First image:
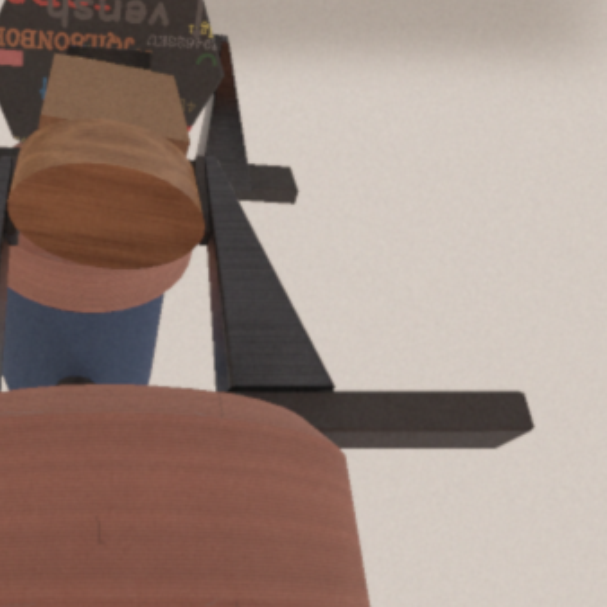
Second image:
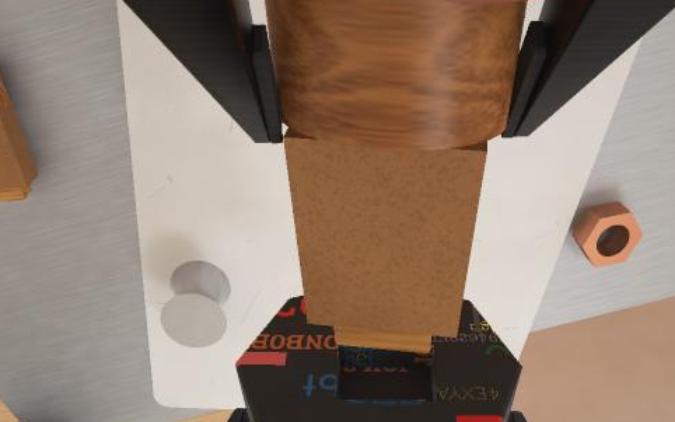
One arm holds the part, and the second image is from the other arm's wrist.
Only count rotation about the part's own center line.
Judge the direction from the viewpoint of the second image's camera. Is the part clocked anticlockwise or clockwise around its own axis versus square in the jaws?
Clockwise
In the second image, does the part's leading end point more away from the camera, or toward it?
Away
